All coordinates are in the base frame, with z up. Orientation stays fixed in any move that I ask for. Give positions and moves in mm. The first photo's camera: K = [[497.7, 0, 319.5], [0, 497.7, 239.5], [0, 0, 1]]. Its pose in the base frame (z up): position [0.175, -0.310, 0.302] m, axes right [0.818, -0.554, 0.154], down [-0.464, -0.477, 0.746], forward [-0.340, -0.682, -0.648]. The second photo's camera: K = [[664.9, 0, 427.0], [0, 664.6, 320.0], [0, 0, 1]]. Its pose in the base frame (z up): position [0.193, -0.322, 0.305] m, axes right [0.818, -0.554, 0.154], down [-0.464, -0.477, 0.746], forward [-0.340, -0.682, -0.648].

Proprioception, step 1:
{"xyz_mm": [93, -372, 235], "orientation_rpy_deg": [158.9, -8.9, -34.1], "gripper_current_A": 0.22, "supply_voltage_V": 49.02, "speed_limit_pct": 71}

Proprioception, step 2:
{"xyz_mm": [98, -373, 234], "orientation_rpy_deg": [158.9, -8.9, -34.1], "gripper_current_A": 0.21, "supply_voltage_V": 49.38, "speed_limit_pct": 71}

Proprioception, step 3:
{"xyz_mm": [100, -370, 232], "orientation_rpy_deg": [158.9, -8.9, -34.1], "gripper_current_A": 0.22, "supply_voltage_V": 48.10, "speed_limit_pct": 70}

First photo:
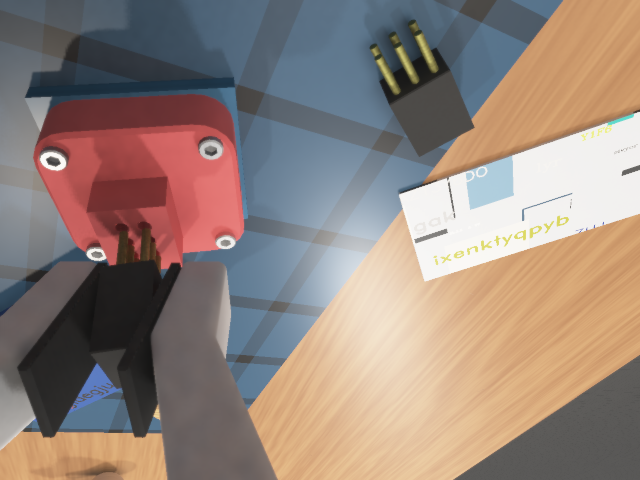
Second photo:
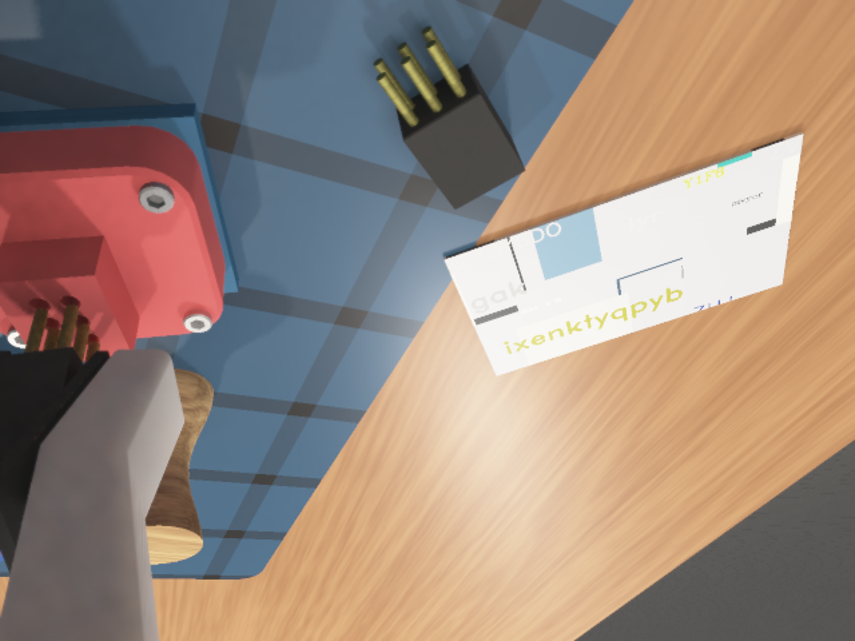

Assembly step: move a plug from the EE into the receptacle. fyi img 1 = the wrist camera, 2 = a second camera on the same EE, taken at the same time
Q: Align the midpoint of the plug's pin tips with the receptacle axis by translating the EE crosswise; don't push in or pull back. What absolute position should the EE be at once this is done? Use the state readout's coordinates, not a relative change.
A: [99, -369, 232]

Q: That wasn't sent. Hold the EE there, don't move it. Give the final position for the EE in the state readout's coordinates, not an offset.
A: [100, -370, 232]

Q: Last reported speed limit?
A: 70%

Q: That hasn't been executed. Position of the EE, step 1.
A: [93, -372, 235]

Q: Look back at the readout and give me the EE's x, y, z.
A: [100, -370, 232]
